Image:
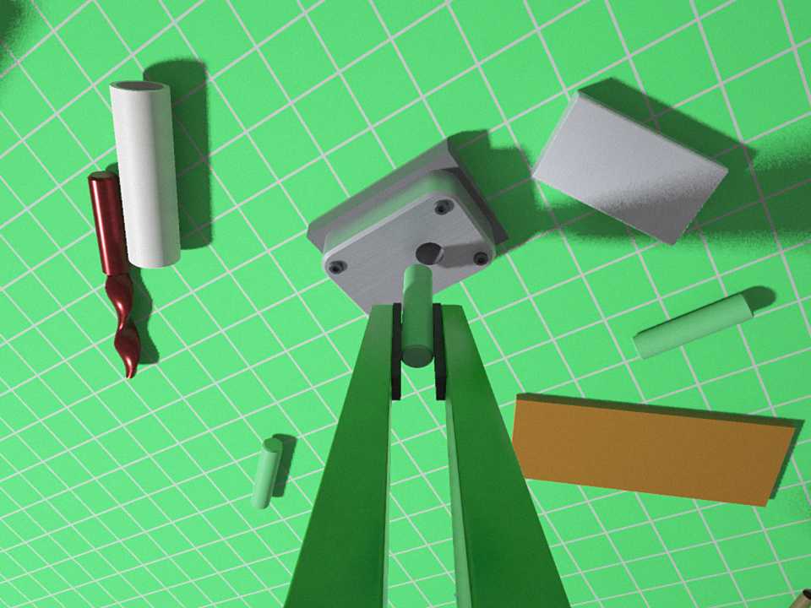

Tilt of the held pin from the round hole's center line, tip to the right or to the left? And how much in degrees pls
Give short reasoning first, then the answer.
Tip at [418, 274]
30 mm back along its center line: [417, 340]
If it were straight, that would be at [420, 344]
The difference has a component of 2.7 px to the left
At about 3.74 px/mm, that's 2.7 / 3.74 = 0.7 mm
Its tail end leans asin(0.7 / 30) = 1° that way, so its tip points to the right
So: Right, 1°
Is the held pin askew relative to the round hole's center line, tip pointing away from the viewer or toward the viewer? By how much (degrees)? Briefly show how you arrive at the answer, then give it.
If it were straight, the held pin would be seen about 39° from end-on
It's seen about 36° from end-on
Its tail end leans 39 - 36 = 3° toward the viewer, so its tip points away from the viewer
So: Away, 3°
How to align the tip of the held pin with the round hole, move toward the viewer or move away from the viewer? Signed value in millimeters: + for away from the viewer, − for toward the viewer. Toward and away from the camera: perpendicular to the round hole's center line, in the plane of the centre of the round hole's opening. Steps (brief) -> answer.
Tip at [418, 274], round hole at [429, 254]
Gap along the axis ≈ 6.6 mm
Pushed straight in, it lands at [418, 260]
Its miss has a component of 6.3 px away from the viewer
Scale that way ≈ 2.55 px/mm
Offset = 6.3 / 2.55 = 2.5 mm
So: -2.5
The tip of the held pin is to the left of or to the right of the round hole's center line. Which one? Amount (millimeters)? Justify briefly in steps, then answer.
Tip at [418, 274], round hole at [429, 254]
Gap along the axis ≈ 6.6 mm
Pushed straight in, it lands at [418, 260]
Its miss has a component of 11.8 px to the left
Scale that way ≈ 3.21 px/mm
Offset = 11.8 / 3.21 = 3.7 mm
So: Left, 3.7 mm
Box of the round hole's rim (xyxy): [415, 242, 443, 265]
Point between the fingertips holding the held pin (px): [416, 314]
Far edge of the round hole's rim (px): [430, 265]
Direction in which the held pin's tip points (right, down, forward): [0.03, -0.63, 0.78]
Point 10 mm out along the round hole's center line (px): [430, 274]
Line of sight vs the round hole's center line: 37°
